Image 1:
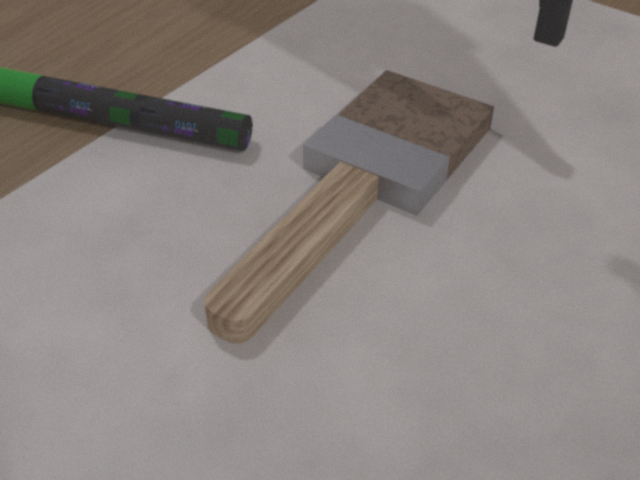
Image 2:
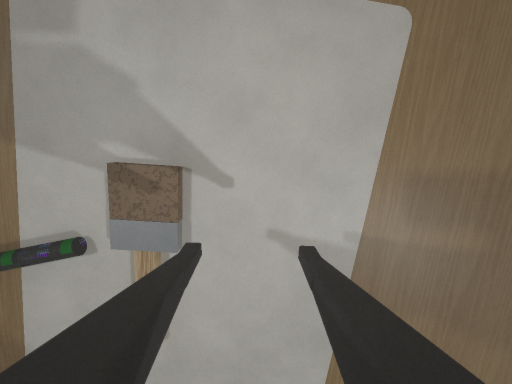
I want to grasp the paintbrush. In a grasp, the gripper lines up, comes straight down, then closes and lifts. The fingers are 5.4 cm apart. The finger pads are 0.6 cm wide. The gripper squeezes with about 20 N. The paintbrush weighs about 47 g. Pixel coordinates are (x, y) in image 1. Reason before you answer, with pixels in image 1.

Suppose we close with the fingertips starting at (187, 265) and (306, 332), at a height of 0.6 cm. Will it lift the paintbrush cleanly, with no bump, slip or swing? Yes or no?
Way in: clear.
The fingers overlap it by 0.6 cm from their tips.
Width at the pads: 1.7 cm
Once gripped, the pads press on it head-on.
Weight: about 47 g
Center of mass: (367, 171), 8.5 cm horizontally from the middle of where it's gripped
The pads can hold that.
Answer: Yes
